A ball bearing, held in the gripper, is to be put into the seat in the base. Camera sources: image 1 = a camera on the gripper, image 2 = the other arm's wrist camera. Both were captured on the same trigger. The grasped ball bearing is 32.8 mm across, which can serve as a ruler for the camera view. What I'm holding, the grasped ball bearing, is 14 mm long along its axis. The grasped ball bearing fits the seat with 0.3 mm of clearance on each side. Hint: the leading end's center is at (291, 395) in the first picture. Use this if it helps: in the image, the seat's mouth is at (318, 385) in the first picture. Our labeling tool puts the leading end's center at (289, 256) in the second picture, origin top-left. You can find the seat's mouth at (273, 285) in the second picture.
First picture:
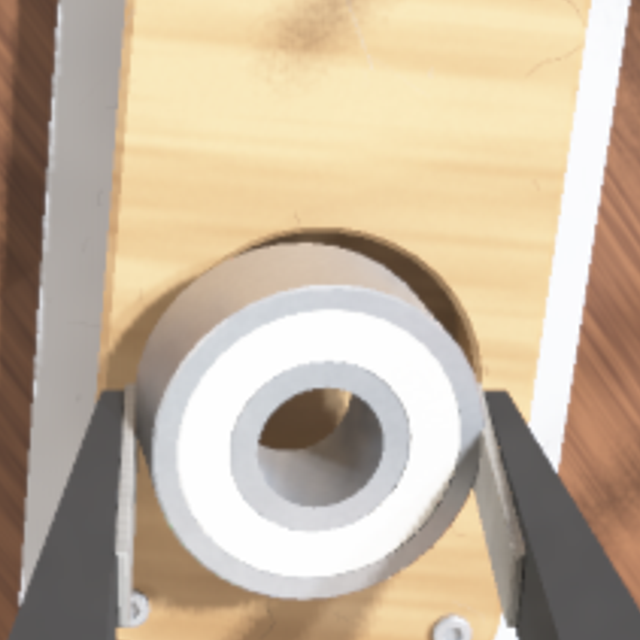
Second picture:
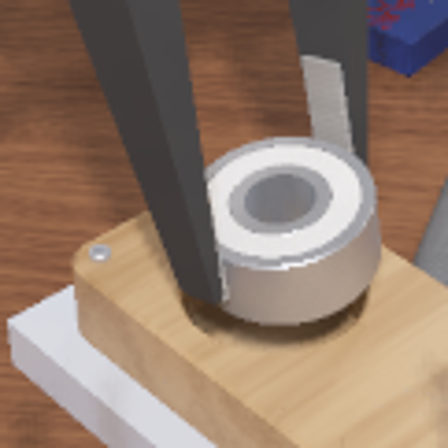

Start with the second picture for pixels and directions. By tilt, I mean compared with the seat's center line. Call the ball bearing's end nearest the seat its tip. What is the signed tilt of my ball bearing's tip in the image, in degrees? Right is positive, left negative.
7°

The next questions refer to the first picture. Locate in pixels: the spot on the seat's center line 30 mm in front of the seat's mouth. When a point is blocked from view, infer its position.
(340, 495)

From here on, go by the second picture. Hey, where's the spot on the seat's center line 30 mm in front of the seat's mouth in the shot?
(275, 149)

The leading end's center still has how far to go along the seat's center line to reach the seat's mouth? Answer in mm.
5.5 mm

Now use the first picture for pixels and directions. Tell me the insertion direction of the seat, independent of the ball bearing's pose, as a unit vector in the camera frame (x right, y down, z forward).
[0.00, -0.28, 0.96]

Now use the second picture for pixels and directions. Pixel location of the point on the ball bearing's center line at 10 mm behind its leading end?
(282, 215)

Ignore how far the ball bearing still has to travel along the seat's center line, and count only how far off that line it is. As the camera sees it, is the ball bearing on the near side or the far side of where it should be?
the far side

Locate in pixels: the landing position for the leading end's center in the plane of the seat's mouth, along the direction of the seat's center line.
(288, 279)

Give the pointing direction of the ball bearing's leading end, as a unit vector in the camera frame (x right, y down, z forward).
[0.16, 0.75, 0.64]

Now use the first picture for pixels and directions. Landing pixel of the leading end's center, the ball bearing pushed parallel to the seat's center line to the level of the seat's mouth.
(288, 378)

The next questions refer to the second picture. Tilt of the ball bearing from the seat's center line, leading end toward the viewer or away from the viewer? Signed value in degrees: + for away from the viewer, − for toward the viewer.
5

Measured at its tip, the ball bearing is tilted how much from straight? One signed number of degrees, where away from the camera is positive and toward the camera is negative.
+5°
